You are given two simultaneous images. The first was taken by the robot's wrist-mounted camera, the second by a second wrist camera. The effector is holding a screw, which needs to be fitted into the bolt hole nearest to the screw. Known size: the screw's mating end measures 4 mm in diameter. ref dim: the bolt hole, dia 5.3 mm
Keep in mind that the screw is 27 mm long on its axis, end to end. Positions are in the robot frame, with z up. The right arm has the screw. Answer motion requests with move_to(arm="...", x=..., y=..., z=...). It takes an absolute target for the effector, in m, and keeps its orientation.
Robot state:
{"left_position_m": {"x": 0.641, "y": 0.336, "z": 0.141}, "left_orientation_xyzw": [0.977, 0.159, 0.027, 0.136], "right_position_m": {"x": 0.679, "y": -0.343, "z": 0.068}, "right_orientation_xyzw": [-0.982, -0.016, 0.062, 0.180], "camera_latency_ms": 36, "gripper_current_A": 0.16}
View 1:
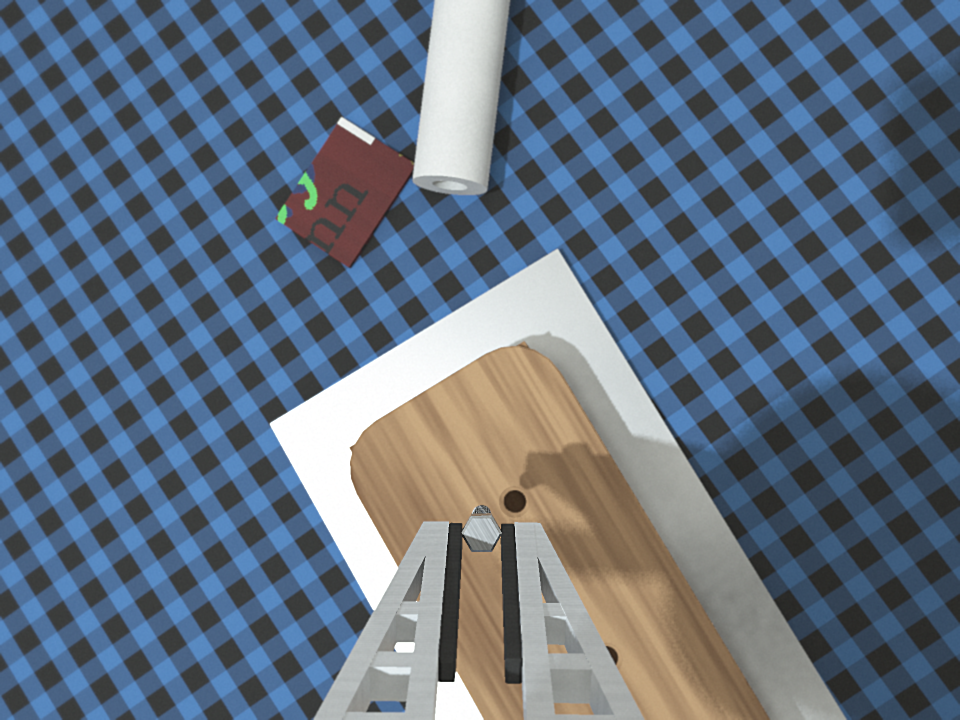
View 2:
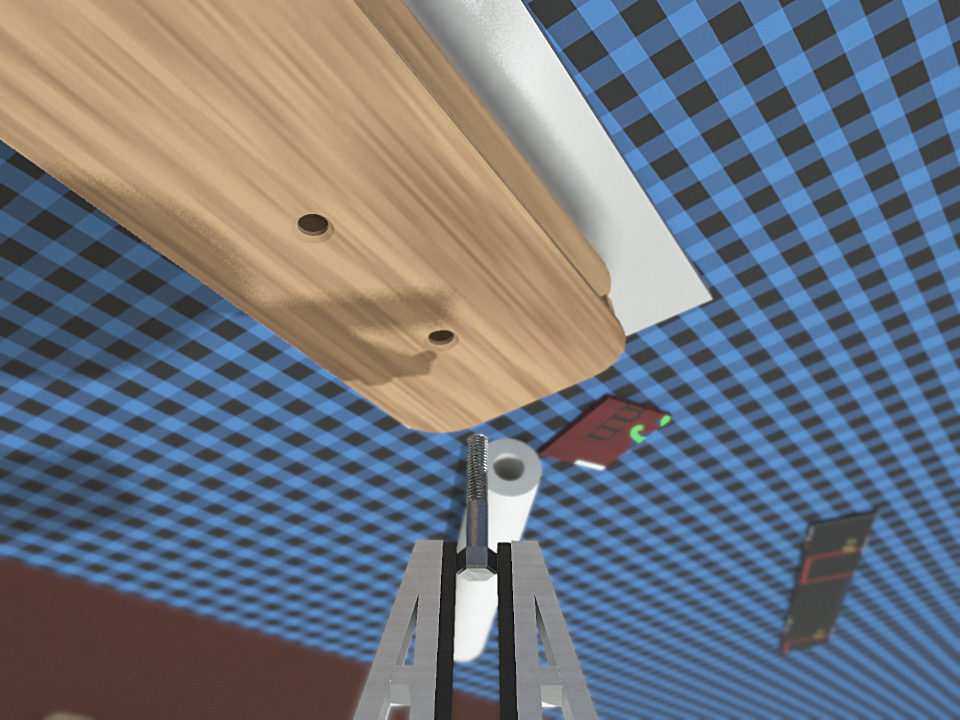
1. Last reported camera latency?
36 ms
